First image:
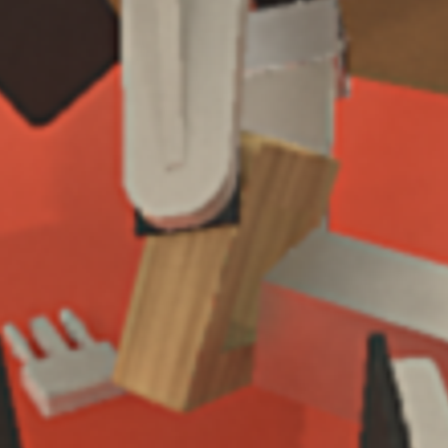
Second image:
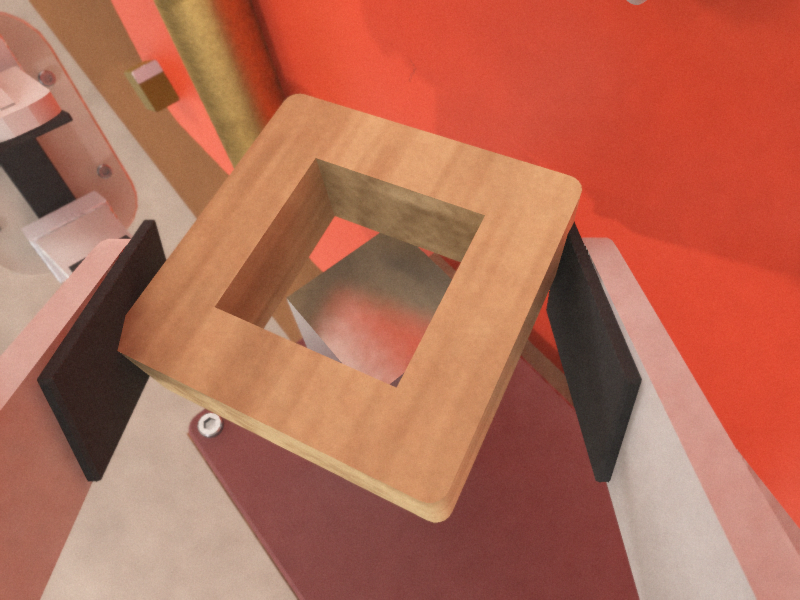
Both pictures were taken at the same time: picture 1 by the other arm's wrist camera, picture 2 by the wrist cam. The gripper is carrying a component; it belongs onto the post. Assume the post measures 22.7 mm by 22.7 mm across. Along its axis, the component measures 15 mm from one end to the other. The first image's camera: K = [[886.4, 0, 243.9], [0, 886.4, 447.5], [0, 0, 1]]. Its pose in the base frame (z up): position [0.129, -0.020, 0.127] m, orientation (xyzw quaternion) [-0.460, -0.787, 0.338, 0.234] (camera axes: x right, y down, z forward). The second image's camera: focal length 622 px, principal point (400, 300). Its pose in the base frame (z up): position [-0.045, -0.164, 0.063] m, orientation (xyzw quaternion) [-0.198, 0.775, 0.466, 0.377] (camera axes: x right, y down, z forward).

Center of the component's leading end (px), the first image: (268, 278)
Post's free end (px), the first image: (283, 305)
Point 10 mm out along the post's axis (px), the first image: (237, 290)
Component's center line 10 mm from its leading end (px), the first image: (221, 261)
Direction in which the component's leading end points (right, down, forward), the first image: [0.88, 0.38, -0.27]
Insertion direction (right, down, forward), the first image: [0.88, 0.35, -0.32]
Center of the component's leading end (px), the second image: (367, 310)
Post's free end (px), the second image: (383, 303)
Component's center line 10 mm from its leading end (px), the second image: (357, 278)
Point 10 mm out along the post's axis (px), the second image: (379, 271)
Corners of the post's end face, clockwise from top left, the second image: (286, 297), (393, 223), (483, 310), (372, 398)
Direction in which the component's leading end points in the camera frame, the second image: [0.10, 0.46, 0.88]
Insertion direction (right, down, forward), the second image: [0.04, 0.49, 0.87]
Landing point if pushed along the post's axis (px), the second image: (370, 323)
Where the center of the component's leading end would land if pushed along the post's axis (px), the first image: (288, 285)
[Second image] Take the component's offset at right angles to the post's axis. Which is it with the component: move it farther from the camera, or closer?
Move it farther from the camera, 3 mm.
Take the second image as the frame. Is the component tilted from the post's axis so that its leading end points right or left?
Right
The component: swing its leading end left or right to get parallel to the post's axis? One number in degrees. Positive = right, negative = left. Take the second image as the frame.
-3.3
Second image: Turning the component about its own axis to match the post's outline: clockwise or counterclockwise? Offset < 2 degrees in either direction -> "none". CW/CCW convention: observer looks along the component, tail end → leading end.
Clockwise
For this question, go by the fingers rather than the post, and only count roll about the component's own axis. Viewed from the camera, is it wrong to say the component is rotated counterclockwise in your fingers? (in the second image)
Yes
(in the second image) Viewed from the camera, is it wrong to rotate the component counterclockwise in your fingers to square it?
No
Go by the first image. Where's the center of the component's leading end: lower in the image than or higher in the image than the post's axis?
Higher
